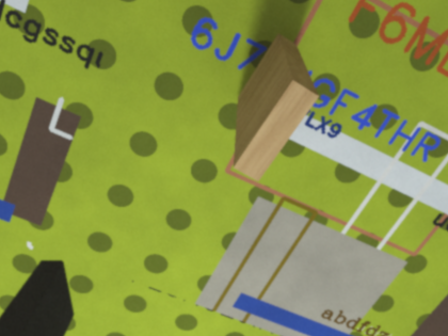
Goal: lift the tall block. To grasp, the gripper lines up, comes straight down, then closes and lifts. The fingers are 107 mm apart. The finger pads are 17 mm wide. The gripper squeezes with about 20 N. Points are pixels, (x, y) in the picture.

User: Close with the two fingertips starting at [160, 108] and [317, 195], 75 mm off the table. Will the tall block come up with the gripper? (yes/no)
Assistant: yes
